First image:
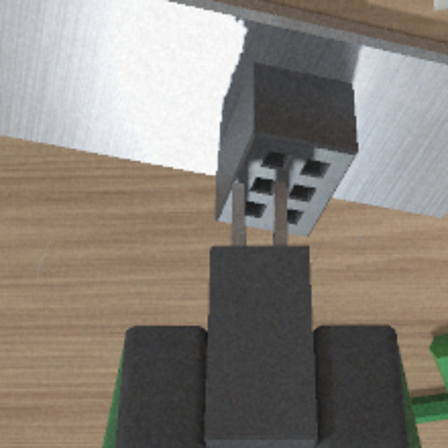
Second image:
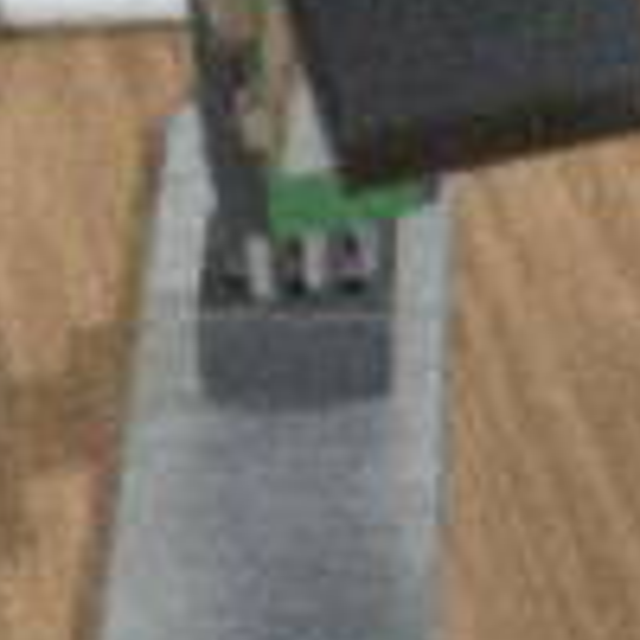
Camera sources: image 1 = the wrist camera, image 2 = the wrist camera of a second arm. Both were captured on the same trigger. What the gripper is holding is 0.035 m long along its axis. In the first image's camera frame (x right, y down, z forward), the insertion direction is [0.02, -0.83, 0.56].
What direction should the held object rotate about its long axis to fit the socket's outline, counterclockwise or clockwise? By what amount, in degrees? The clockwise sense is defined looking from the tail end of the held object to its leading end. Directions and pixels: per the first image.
16.9° clockwise
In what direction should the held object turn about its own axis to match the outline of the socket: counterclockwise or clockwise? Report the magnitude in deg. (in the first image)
16.9° clockwise
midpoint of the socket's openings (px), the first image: (283, 189)
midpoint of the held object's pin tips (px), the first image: (259, 212)
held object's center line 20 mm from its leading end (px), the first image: (260, 349)
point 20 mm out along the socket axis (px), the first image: (285, 323)
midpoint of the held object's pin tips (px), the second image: (308, 259)
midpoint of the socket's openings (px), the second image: (298, 260)
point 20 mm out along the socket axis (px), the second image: (292, 117)
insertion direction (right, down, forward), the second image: [-0.04, 0.72, 0.69]
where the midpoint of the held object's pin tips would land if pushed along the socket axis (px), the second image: (309, 283)
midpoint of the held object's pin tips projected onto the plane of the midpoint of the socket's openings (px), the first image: (259, 191)
